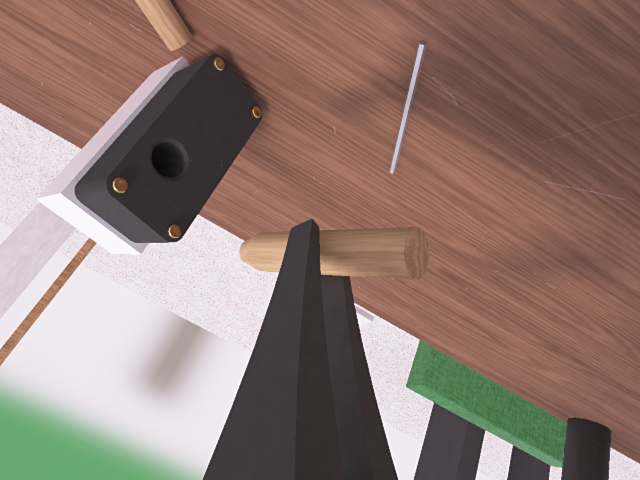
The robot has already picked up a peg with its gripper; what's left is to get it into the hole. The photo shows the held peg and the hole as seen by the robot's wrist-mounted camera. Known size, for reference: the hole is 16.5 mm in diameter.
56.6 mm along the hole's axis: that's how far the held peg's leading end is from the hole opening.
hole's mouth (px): [170, 159]
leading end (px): [248, 251]
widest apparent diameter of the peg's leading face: 23 px
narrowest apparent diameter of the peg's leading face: 18 px
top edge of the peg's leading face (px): [246, 240]
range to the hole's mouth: 21.0 cm
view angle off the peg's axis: 40 degrees
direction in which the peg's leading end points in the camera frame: [-0.76, 0.01, 0.65]
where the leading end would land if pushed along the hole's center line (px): [166, 250]
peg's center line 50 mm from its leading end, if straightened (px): [360, 252]

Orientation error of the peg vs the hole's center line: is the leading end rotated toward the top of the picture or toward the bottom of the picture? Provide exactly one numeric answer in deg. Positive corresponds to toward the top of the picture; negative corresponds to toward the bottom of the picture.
0

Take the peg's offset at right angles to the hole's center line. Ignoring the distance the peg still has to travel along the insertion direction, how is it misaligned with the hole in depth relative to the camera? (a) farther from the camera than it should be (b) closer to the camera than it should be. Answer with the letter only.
b
